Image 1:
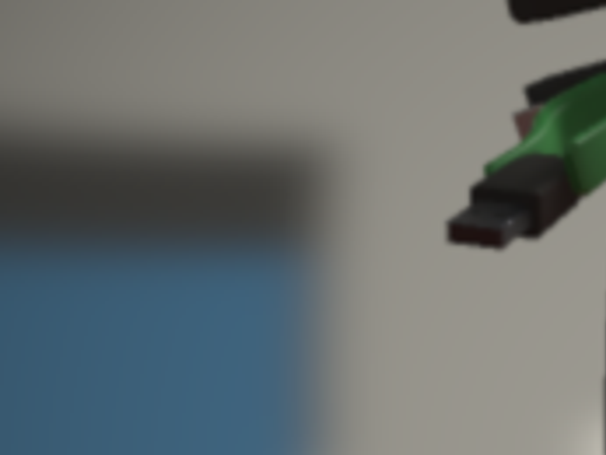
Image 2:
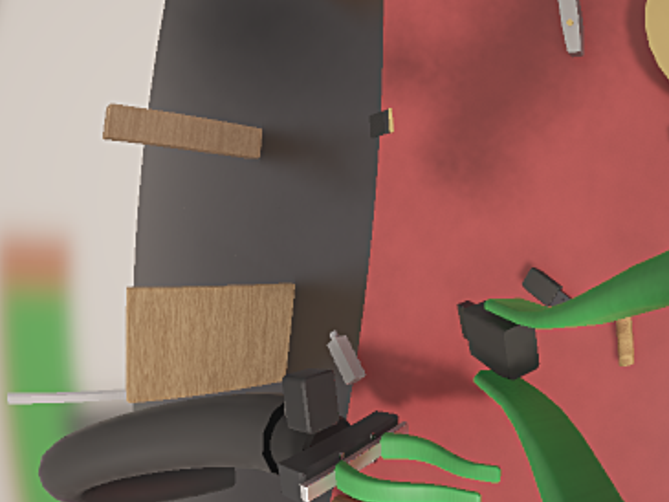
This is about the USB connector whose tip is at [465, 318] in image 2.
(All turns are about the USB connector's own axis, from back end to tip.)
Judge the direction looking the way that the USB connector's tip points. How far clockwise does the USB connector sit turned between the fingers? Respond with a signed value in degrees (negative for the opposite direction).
-19
